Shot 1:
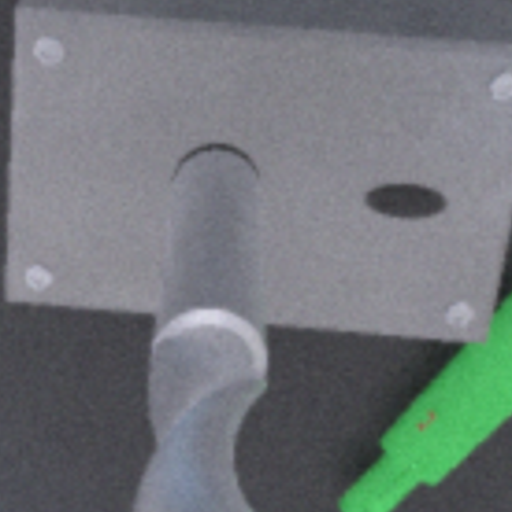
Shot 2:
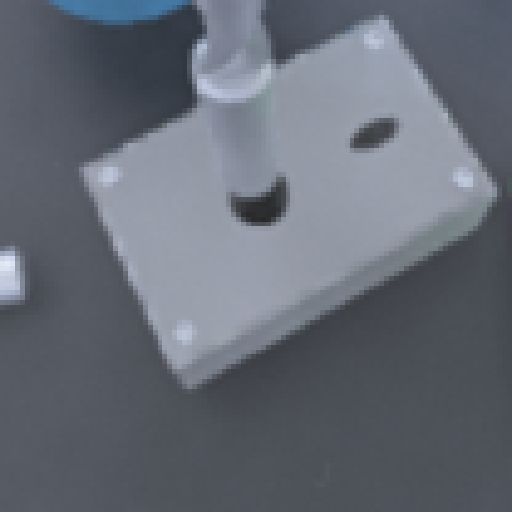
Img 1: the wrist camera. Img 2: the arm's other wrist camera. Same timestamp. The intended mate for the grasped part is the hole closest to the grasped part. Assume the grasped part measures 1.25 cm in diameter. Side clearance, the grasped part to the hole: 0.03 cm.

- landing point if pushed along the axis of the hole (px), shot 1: x=216, y=165
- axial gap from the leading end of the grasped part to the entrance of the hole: 11.3 mm
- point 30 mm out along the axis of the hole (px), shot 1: x=213, y=257
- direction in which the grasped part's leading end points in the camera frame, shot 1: [0.11, -0.47, 0.88]
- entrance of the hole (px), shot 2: x=259, y=195
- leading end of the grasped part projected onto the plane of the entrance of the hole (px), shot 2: x=251, y=183
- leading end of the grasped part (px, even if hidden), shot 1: x=215, y=189
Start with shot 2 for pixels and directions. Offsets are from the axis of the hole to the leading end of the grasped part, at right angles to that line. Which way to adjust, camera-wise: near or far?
Near.
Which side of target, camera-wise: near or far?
Far.
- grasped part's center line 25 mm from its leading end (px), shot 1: x=213, y=251
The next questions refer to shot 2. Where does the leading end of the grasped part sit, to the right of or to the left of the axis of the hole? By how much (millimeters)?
1.3 mm left
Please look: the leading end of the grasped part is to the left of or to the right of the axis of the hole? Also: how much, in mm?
1.3 mm left
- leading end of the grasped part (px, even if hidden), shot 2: x=248, y=168
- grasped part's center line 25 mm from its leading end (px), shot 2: x=242, y=130
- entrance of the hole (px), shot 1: x=216, y=185
